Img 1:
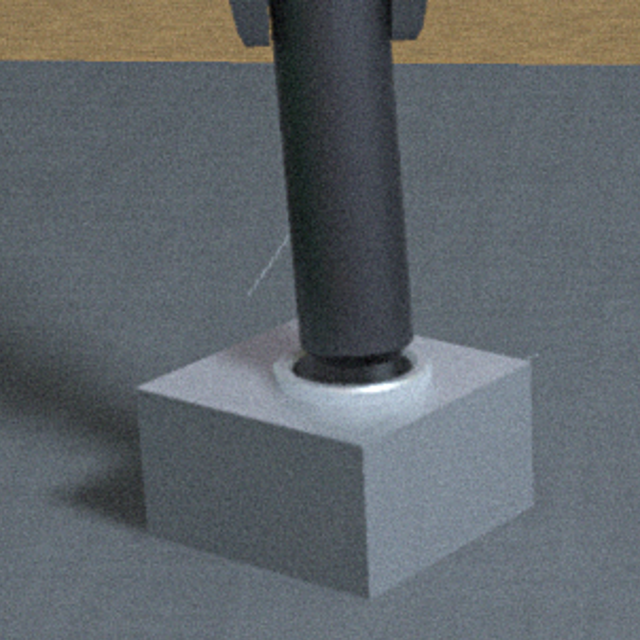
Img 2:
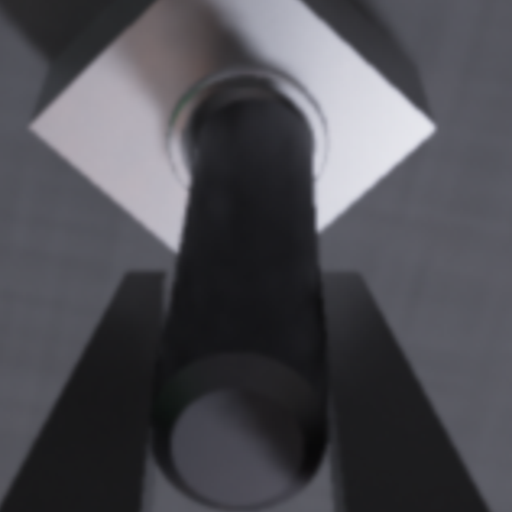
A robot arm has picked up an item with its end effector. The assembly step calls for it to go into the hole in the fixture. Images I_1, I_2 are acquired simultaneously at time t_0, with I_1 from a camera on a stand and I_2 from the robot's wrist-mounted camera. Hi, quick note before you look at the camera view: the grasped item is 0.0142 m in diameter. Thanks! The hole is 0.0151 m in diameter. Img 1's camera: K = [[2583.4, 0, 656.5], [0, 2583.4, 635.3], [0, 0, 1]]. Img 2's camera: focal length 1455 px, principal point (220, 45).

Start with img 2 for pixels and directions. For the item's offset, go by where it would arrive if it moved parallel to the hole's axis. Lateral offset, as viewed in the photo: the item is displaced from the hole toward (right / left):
Right

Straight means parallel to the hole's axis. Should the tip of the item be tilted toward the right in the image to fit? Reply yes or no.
no

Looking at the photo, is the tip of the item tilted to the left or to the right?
To the right.

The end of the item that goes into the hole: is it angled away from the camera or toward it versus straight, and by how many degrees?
Away from the camera, 5°
